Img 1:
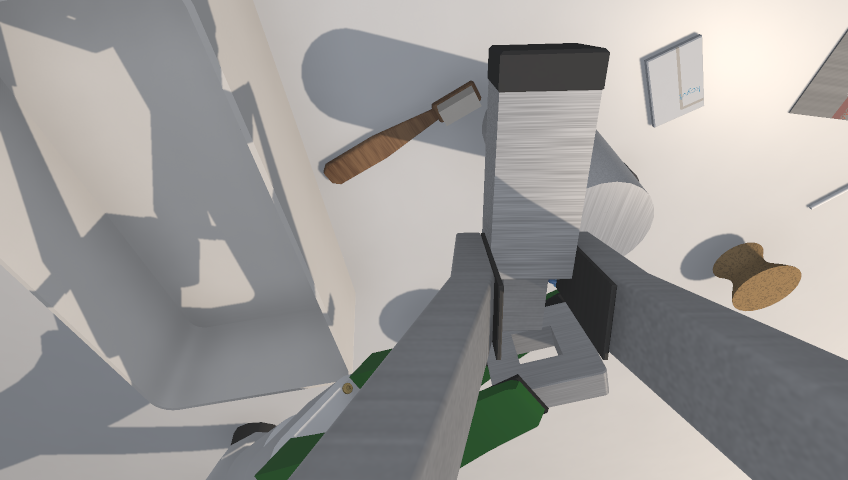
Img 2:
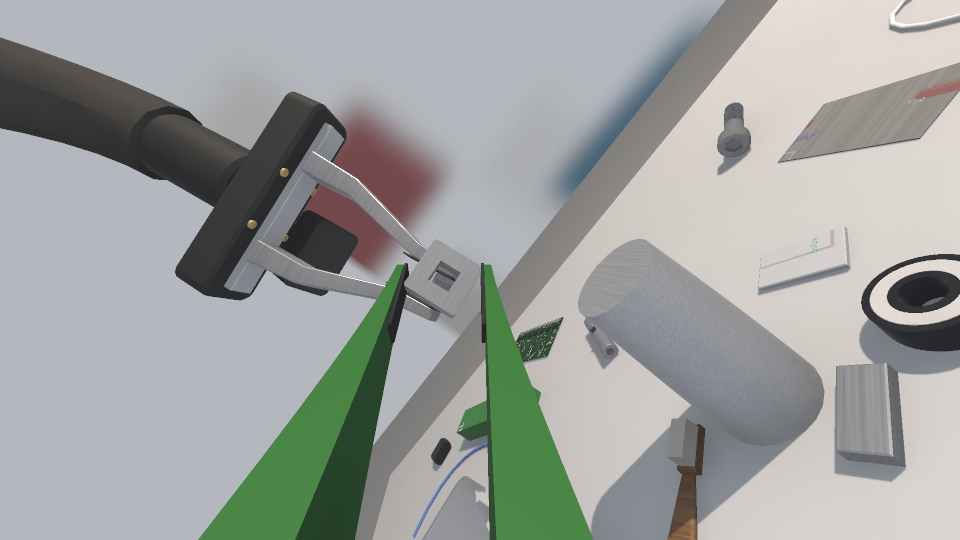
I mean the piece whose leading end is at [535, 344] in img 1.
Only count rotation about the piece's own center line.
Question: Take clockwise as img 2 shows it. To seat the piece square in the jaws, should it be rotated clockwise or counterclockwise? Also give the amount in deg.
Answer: counterclockwise, 30°
